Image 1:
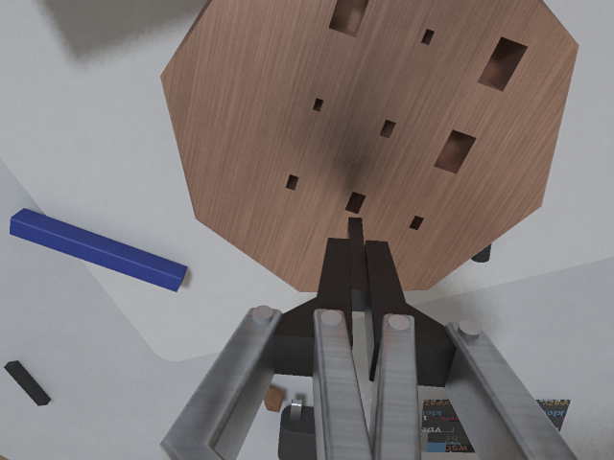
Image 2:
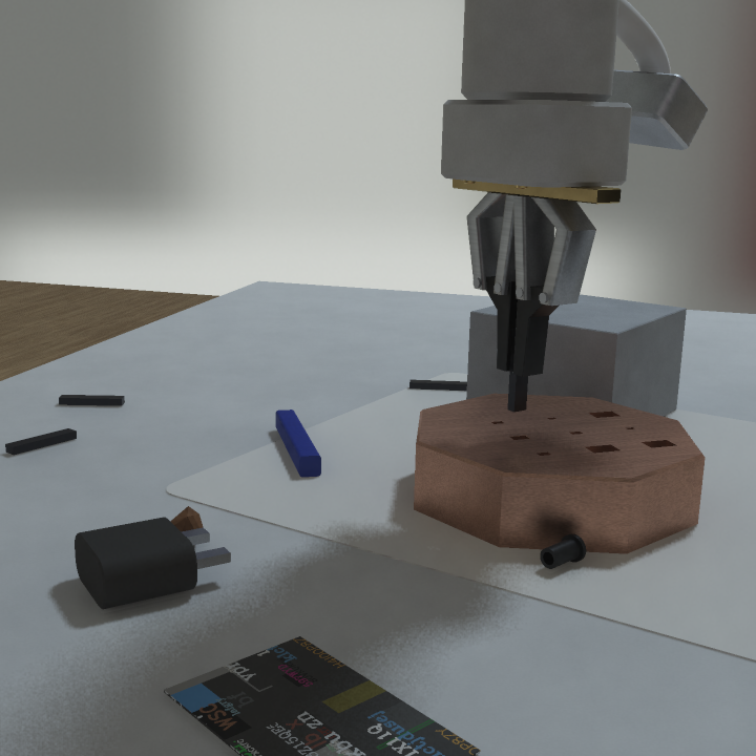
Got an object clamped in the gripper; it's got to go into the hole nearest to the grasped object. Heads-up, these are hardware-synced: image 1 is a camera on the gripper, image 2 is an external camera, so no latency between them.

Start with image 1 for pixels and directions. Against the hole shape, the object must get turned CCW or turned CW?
CW
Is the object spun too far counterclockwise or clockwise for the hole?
Counterclockwise
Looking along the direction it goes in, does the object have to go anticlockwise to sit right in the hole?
No
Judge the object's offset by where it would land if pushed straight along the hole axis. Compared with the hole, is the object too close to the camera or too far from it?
Too far
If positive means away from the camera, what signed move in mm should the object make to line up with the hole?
-2.2 mm
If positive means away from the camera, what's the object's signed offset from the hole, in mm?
+2.2 mm
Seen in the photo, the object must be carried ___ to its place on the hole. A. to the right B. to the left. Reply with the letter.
A
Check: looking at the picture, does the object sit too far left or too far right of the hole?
Too far left
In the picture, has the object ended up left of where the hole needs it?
Yes
